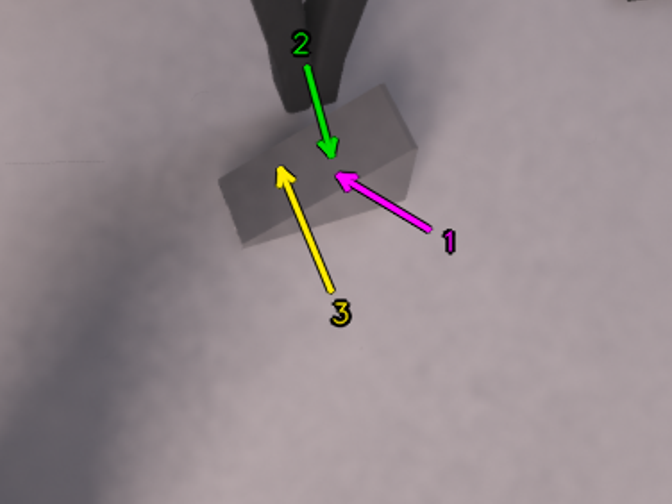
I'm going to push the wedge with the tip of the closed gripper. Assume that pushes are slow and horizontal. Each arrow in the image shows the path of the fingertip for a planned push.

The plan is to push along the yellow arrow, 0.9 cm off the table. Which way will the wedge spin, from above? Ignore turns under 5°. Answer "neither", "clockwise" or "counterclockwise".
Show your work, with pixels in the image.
The push goes from (331, 290) to (280, 169).
In the image, it goes mostly up.
The center of mass is at (335, 168).
The push's line passes left of the center of mass.
Pushing up, left of the center of mass, turns it clockwise.
Answer: clockwise
